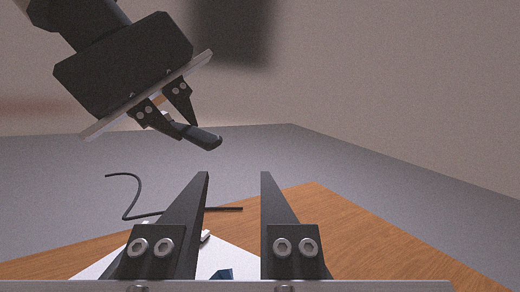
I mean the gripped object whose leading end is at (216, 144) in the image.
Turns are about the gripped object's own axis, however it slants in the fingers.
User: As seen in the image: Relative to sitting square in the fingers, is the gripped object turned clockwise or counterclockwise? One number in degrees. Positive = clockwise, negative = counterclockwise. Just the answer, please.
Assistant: +8.0
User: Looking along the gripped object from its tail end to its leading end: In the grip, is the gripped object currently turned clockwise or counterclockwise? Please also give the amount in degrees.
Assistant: counterclockwise, 8.0°
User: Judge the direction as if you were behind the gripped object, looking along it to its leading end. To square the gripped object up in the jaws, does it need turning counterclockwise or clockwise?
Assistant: clockwise
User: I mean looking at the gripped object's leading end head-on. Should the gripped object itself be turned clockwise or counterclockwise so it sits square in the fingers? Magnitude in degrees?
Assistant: counterclockwise, 8.0°
